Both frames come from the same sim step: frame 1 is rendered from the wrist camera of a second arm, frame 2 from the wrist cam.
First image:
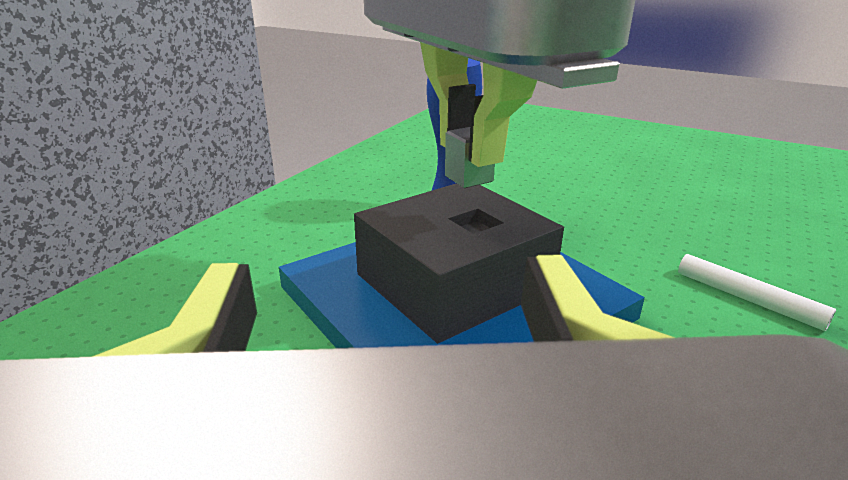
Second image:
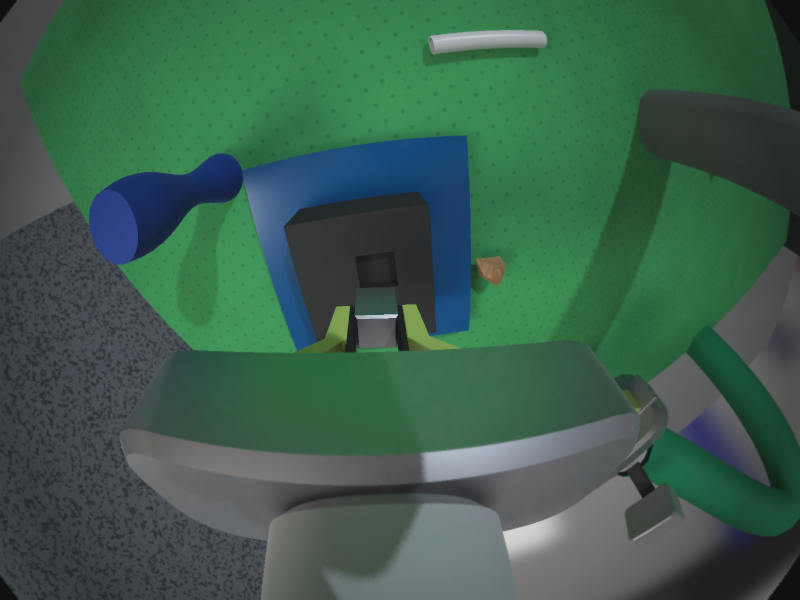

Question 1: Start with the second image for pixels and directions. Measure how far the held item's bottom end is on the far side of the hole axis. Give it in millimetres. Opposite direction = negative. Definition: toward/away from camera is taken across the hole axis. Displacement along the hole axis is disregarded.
4.5
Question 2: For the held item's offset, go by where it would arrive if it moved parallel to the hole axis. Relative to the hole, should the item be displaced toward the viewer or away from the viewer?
Toward the viewer
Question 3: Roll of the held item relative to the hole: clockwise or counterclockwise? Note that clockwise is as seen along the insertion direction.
clockwise
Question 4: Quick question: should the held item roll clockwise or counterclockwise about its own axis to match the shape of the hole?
counterclockwise
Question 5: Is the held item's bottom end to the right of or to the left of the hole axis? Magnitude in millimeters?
left, 0.9 mm
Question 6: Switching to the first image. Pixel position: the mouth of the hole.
(475, 220)
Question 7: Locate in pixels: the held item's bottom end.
(469, 179)
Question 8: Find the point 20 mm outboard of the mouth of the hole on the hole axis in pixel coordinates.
(478, 181)
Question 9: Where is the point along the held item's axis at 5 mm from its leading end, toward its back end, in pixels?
(469, 169)
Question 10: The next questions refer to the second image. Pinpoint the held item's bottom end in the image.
(375, 302)
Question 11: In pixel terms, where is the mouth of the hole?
(376, 271)
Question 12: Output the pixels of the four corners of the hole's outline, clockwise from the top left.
(354, 256), (394, 251), (398, 286), (361, 290)
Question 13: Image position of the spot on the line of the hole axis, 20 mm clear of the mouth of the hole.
(377, 291)
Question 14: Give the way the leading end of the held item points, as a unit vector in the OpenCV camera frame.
[-0.06, -0.53, 0.85]
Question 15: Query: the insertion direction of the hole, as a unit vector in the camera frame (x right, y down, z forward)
[-0.06, -0.51, 0.86]
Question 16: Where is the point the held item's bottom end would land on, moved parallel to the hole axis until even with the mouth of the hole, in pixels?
(375, 279)
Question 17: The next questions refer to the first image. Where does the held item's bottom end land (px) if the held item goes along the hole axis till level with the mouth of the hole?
(466, 222)
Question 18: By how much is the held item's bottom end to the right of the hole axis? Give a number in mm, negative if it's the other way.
-4.2
